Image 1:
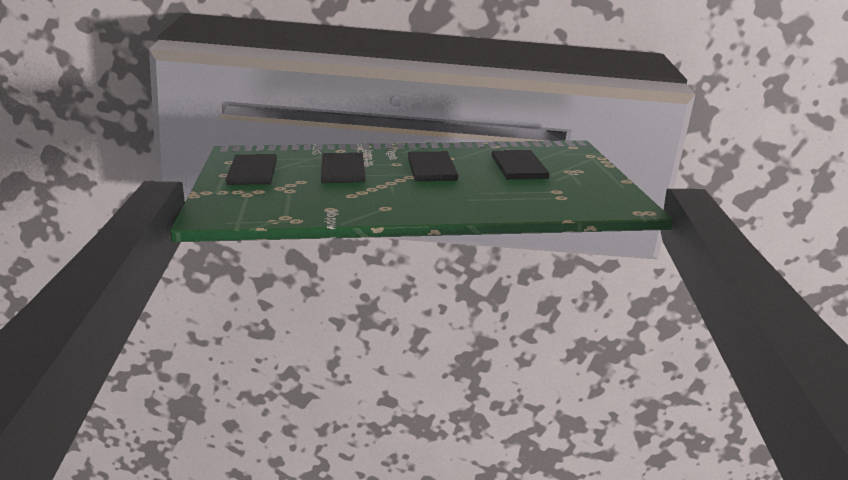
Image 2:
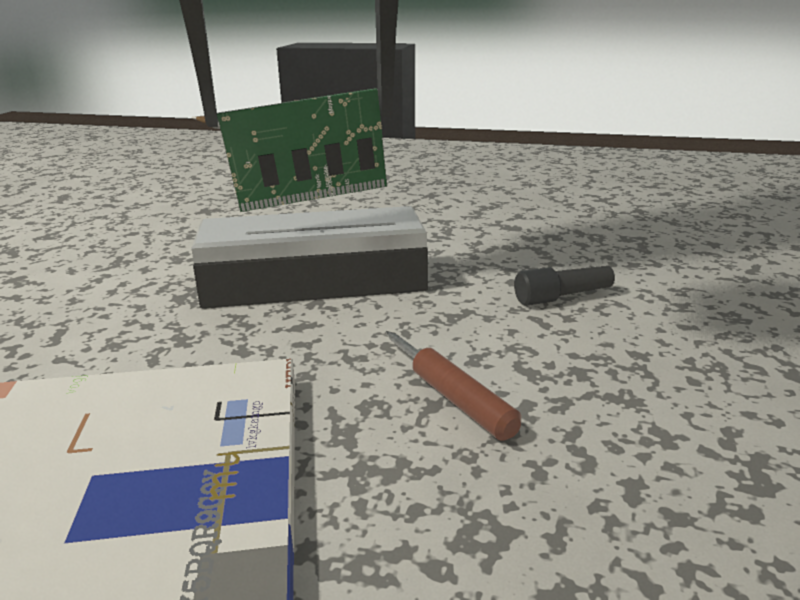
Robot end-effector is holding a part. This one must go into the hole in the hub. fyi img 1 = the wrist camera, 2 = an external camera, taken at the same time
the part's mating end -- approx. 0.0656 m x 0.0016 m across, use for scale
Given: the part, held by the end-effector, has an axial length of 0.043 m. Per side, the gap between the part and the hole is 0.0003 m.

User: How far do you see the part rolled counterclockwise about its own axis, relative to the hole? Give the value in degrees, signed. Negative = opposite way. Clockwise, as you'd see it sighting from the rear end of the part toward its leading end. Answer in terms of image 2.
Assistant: 4

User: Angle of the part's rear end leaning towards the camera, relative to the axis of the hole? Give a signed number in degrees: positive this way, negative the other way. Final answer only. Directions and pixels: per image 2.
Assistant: 7

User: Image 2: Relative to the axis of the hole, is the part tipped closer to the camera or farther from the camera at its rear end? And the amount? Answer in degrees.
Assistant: Closer, 7°

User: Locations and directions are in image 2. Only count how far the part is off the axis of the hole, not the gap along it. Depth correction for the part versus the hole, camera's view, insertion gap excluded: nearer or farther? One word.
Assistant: farther

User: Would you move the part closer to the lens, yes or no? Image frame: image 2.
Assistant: No

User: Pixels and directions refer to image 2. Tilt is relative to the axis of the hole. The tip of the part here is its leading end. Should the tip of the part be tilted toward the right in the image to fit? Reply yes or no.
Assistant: no
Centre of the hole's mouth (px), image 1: (394, 124)
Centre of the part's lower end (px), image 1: (404, 147)
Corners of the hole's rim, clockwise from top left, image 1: (224, 104), (563, 132), (562, 143), (224, 115)
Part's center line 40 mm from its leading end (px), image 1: (425, 222)
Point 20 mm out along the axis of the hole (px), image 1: (390, 162)
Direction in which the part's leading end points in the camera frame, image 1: [-0.09, -0.35, 0.93]
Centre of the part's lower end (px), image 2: (314, 198)
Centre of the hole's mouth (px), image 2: (321, 228)
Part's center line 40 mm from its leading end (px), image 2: (299, 109)
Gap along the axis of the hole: 14.2 mm
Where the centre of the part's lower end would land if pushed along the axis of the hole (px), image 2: (317, 229)
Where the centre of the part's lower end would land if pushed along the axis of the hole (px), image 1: (406, 121)
